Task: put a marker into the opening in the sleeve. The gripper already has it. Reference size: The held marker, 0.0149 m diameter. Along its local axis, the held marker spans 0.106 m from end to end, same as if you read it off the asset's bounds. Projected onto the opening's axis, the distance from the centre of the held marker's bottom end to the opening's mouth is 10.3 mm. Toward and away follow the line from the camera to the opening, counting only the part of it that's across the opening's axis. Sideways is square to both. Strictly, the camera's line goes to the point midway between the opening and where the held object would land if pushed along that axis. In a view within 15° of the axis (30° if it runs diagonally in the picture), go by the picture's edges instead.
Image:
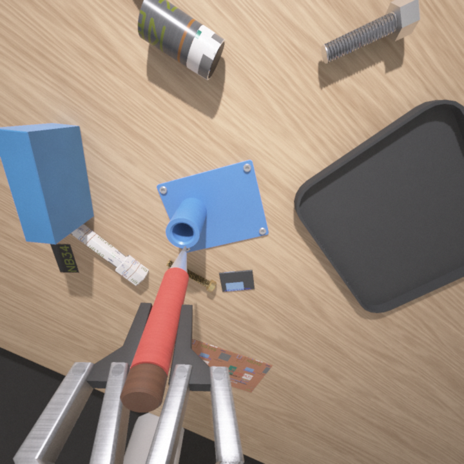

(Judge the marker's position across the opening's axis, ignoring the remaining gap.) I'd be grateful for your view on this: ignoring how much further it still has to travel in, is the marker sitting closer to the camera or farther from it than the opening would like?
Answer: farther

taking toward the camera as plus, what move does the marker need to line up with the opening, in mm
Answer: +3.6 mm

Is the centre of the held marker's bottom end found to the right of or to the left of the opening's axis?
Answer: Right

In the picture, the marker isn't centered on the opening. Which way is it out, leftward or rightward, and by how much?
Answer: Rightward, 5.7 mm
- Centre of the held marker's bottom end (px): (185, 247)
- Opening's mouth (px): (182, 233)
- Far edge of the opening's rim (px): (178, 242)
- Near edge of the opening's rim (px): (186, 224)
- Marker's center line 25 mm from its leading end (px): (179, 267)
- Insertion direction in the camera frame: [0.03, -0.44, 0.90]
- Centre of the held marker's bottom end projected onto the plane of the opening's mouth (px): (188, 240)
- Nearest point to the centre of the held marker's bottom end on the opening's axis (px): (179, 240)
